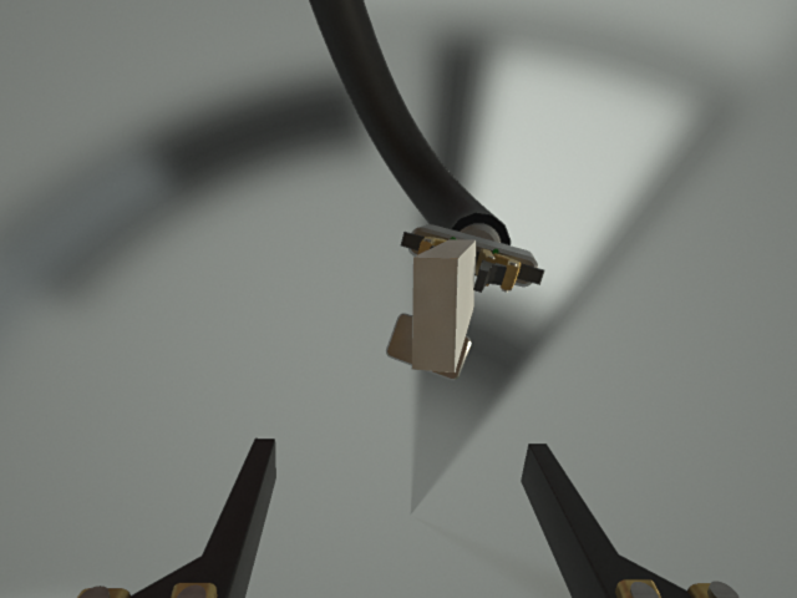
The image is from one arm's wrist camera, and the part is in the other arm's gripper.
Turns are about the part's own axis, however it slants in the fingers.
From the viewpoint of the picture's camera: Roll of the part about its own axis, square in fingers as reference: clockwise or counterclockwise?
Counterclockwise
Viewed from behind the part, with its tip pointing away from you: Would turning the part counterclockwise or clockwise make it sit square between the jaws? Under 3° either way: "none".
Counterclockwise
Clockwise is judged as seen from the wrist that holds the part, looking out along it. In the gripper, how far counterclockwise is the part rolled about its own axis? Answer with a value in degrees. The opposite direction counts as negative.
-14
